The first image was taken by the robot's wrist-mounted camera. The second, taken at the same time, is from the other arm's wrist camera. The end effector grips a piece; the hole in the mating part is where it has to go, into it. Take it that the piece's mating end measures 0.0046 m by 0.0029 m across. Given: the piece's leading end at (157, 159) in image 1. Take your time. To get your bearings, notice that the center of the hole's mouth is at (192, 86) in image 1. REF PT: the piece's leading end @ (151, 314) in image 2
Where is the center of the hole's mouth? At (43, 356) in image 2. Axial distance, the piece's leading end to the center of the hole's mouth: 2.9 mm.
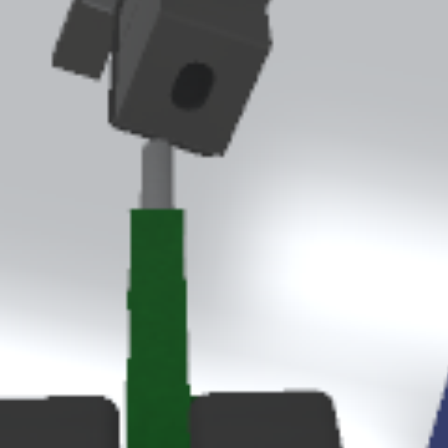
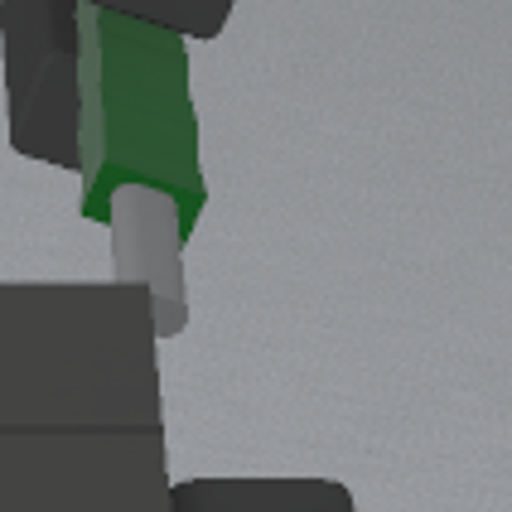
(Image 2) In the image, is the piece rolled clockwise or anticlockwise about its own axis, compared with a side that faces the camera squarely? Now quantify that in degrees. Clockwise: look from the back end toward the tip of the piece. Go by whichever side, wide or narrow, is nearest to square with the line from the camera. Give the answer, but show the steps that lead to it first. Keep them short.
Across its tip, its midline runs from (116, 302) to (186, 326)
Square to the camera, that would run from (114, 317) to (189, 311)
So it's rolled about 26° anticlockwise
Answer: anticlockwise, 26 degrees
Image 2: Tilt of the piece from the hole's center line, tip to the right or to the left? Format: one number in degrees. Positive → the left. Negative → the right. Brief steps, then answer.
Tip at (151, 314)
30 mm back along its center line: (134, 94)
If it were straight, that would be at (131, 92)
The difference has a component of 3.4 px to the right
At about 13.33 px/mm, that's 3.4 / 13.33 = 0.3 mm
Its back end leans asin(0.3 / 30) = 1° that way, so its tip points to the left
Answer: 1
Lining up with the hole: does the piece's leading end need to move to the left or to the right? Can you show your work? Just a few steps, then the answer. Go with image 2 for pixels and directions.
Tip at (151, 314), hole at (43, 356)
Gap along the axis ≈ 2.9 mm
Pushed straight in, it lands at (154, 342)
Its miss has a component of 111.4 px to the right
Scale that way ≈ 16.83 px/mm
Offset = 111.4 / 16.83 = 6.6 mm
Answer: left
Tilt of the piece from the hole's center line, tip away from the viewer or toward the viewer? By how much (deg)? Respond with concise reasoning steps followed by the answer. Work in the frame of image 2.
Tip at (151, 314)
30 mm back along its center line: (134, 94)
If it were straight, that would be at (131, 92)
The difference has a component of 2.7 px away from the viewer
At about 11.99 px/mm, that's 2.7 / 11.99 = 0.2 mm
Its back end leans asin(0.2 / 30) = 0° that way
Answer: 0 degrees
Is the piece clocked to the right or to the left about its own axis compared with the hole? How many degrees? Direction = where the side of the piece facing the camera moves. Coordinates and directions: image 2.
right, 21 degrees
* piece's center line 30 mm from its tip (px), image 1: (158, 387)
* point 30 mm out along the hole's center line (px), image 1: (200, 291)
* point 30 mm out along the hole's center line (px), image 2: (43, 122)
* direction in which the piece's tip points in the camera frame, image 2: [-0.01, 0.33, -0.94]
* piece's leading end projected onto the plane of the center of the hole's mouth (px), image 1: (157, 142)
